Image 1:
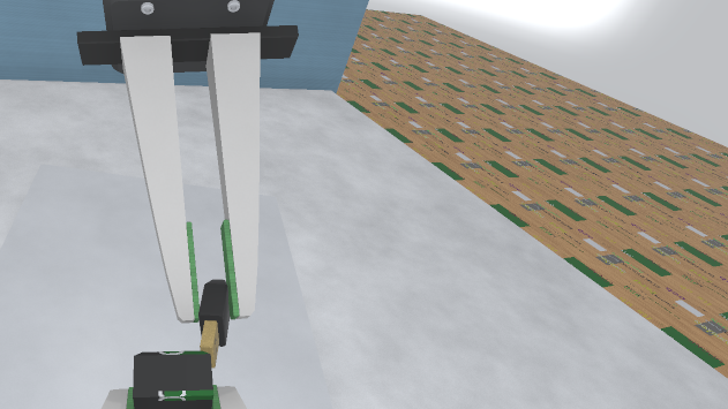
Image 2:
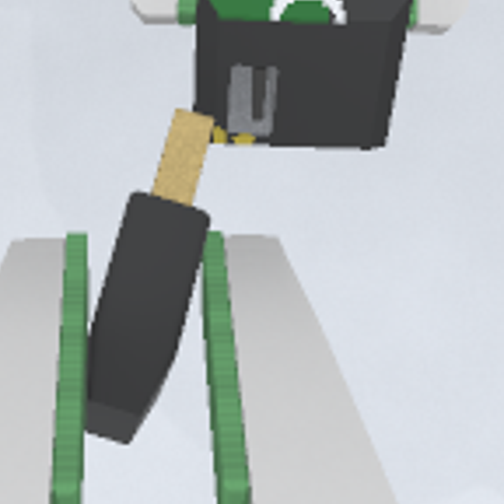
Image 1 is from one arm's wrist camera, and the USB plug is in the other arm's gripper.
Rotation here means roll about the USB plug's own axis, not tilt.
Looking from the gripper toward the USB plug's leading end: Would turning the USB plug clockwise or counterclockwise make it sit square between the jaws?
Counterclockwise
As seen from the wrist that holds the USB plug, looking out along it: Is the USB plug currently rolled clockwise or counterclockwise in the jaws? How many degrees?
7° clockwise
